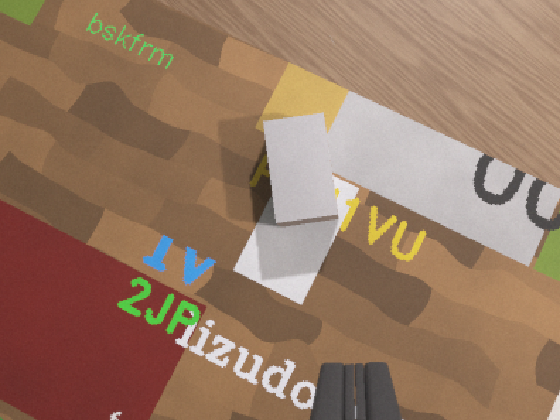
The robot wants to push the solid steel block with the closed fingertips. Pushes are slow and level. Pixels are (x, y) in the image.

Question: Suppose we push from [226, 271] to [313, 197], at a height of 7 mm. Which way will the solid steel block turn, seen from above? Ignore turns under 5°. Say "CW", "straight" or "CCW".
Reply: CCW
